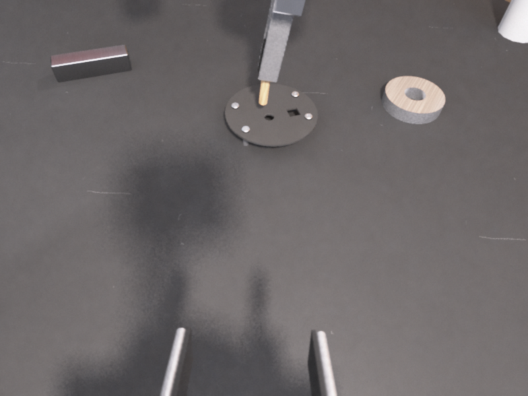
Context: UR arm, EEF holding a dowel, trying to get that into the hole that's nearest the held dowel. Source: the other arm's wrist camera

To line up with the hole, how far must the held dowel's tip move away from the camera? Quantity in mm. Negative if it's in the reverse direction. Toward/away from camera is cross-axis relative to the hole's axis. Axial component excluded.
0.3
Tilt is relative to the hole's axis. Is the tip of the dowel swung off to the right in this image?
No.
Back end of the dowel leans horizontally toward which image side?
Right
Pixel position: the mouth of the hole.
(269, 116)
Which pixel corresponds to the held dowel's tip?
(262, 102)
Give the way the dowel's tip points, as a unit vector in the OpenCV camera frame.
[-0.10, 0.55, 0.83]
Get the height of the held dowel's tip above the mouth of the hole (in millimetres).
14.9
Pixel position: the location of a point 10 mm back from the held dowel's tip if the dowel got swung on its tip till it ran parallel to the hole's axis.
(263, 91)
